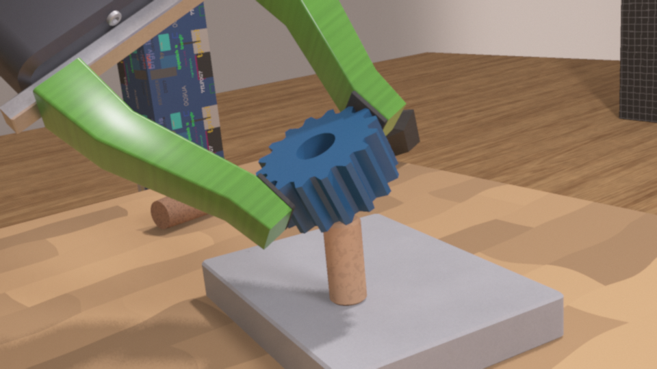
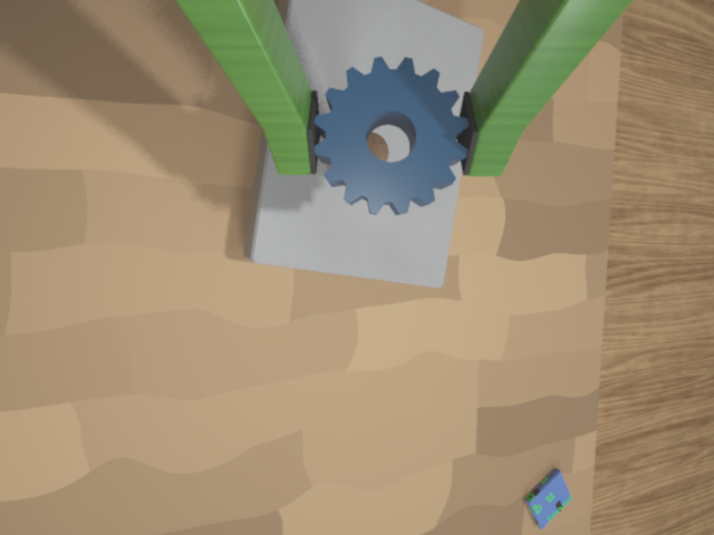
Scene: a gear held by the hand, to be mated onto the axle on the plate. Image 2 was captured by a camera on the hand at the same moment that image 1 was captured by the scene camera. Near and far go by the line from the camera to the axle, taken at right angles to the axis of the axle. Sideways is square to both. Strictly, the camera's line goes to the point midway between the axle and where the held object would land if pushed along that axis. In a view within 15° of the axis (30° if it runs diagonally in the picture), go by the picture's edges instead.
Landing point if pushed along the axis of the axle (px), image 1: [341, 218]
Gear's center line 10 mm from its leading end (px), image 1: [326, 165]
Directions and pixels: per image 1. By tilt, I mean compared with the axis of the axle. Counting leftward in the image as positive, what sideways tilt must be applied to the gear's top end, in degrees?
-20°
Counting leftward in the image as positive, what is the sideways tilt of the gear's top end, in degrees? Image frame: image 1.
20°
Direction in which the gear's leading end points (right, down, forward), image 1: [0.41, 0.76, 0.50]
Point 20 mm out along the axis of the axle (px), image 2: [404, 141]
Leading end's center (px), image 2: [387, 147]
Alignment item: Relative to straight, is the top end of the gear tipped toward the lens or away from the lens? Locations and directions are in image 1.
The top end is tipped 16° toward the lens.
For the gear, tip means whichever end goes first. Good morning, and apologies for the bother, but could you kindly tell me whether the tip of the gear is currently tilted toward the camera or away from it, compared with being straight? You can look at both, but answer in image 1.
Away
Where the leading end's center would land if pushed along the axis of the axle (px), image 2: [373, 152]
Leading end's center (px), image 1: [339, 189]
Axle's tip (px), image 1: [341, 218]
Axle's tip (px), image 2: [373, 151]
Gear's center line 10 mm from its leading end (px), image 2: [389, 141]
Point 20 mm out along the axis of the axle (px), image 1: [335, 159]
